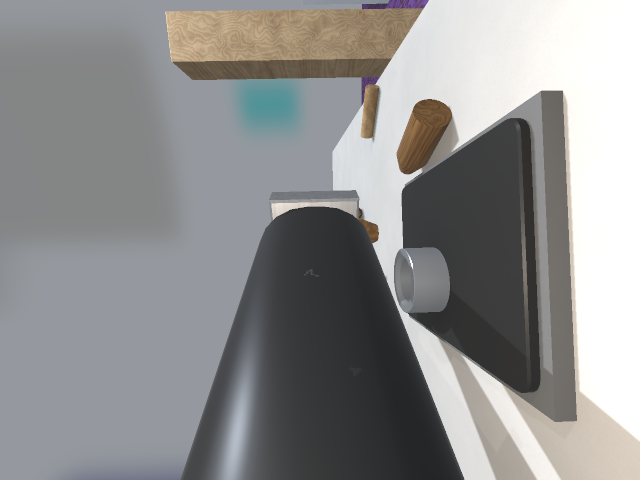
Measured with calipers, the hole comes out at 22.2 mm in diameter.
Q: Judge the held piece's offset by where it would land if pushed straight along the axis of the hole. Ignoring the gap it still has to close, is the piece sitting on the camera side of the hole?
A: No
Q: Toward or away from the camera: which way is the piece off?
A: Away from the camera
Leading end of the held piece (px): (376, 232)
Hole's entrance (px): (402, 280)
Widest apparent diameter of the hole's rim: 43 px
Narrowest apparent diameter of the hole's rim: 13 px
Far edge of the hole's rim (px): (396, 278)
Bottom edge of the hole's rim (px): (403, 301)
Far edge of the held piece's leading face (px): (374, 233)
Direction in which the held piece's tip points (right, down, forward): [1.00, -0.03, 0.03]
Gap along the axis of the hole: 7.8 mm
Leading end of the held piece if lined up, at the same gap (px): (387, 280)
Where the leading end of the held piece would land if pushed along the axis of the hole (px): (389, 232)
